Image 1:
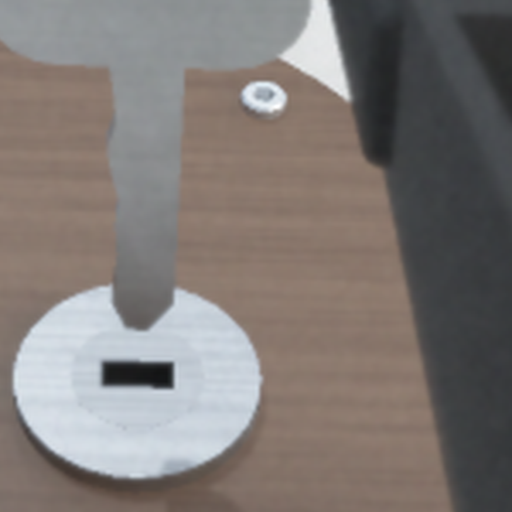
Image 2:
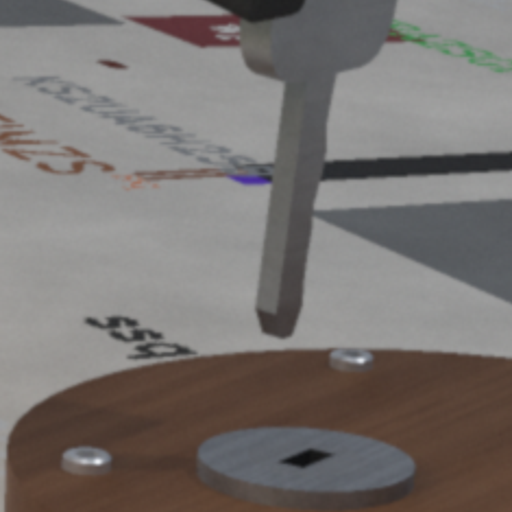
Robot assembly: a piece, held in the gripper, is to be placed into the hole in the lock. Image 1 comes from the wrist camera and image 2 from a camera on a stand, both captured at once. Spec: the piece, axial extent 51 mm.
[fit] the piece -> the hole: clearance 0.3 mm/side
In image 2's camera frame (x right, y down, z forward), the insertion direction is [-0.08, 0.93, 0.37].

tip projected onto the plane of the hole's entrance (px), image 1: [134, 414]
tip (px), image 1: [137, 319]
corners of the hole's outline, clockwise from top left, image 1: [101, 360], [174, 362], [174, 389], [99, 387]
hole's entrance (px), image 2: [306, 458]
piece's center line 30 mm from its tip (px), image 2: [317, 40]
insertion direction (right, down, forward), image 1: [-0.03, 0.83, 0.56]
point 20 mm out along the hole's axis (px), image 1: [142, 213]
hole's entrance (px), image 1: [137, 374]
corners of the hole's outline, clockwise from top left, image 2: [277, 462], [310, 448], [336, 454], [303, 468]

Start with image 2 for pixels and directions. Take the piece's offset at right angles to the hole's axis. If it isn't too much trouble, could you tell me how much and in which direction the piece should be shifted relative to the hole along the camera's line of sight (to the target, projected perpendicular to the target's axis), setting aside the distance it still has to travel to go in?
2.4 mm toward the camera

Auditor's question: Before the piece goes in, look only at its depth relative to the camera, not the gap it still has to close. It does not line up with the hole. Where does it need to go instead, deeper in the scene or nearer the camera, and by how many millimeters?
Nearer the camera, 2.4 mm

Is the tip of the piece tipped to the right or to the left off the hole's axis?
left

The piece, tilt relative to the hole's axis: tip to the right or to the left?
left
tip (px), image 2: [277, 334]
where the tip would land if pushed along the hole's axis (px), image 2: [269, 449]

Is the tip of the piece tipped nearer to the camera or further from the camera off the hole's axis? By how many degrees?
further, 2°

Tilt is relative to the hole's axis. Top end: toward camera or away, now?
toward
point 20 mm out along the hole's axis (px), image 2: [319, 265]
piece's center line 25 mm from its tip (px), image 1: [144, 75]
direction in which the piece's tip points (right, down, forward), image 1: [-0.03, 0.87, 0.49]
